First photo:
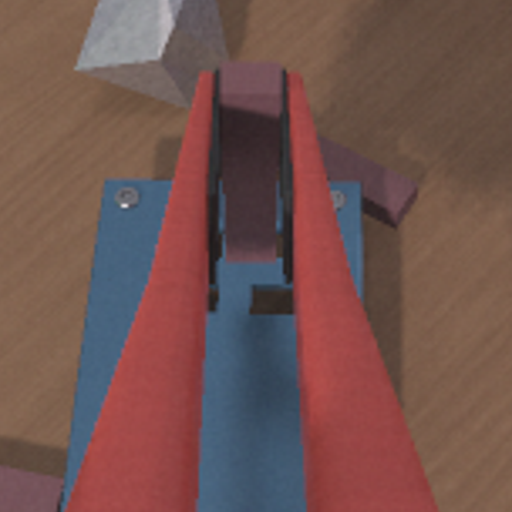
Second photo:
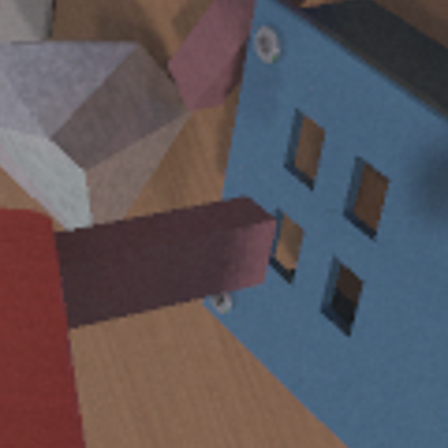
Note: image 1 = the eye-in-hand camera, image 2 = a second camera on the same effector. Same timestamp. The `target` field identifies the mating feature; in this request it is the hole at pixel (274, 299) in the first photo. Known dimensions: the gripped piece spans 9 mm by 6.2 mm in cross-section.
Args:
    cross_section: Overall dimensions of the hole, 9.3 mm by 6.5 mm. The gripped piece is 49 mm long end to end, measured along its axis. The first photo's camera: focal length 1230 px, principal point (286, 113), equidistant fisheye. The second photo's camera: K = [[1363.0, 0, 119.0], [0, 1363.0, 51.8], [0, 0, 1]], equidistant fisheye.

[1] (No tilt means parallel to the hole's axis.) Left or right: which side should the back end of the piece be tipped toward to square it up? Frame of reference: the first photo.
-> Left

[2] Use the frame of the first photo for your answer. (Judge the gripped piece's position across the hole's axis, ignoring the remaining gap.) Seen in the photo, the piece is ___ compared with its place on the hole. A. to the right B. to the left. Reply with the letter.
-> B

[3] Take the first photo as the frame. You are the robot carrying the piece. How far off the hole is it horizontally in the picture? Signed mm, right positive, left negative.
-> -3.6 mm

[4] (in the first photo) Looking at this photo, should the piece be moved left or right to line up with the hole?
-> It should be moved right.

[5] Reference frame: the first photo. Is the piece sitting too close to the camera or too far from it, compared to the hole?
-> Too far

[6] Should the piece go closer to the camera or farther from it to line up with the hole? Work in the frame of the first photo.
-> Closer

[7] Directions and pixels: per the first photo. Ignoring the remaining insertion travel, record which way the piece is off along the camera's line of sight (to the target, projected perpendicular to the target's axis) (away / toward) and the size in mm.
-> Away, 3.1 mm
